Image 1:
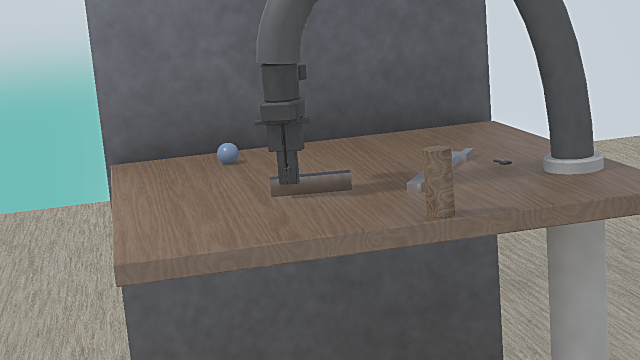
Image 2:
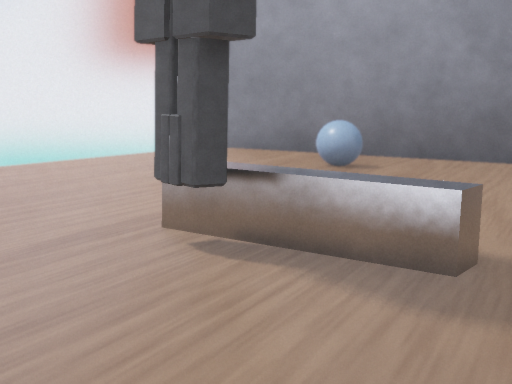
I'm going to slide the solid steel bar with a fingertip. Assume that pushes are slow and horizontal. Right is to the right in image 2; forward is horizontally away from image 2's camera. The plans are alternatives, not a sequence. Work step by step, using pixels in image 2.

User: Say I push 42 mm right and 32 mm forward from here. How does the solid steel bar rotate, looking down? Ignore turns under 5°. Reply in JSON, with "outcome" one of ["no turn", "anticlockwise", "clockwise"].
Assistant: Center of mass: (305, 208)
Path: (189, 182) to (299, 176)
Looking along the push, its line passes 21 mm left of the center of mass.
Pushing on the left turns it clockwise.
Answer: {"outcome": "clockwise"}

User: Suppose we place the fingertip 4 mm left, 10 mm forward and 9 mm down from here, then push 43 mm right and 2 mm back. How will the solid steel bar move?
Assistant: Center of mass: (305, 208)
Path: (180, 202) to (293, 206)
Looking along the push, its line passes 2 mm left of the center of mass.
The fingertip meets that side 58° from head-on, so it slides along it, and the force ends up left of the center of mass.
That turns it clockwise.
Answer: It slides, and turns clockwise by about 20° (seen from above).

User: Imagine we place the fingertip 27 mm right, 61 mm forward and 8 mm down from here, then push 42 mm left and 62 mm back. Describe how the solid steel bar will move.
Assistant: Center of mass: (305, 208)
Path: (262, 185) to (148, 203)
Looking along the push, its line passes 44 mm right of the center of mass.
Pushing on the right turns it counterclockwise.
Answer: It slides, and turns counterclockwise by about 45° (seen from above).

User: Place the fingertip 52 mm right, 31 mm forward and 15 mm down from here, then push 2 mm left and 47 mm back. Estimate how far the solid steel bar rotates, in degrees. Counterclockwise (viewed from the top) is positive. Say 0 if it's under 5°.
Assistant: Center of mass: (305, 208)
Path: (320, 211) to (329, 233)
Looking along the push, its line passes 8 mm left of the center of mass.
Pushing on the left turns it clockwise.
Answer: -21

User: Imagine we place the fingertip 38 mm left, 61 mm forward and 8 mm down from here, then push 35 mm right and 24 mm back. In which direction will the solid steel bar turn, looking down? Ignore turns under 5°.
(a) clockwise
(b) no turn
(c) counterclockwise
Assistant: Center of mass: (305, 208)
Path: (119, 182) to (190, 190)
The line of the push goes through the center of mass.
That leaves almost no lever to turn it.
Answer: b
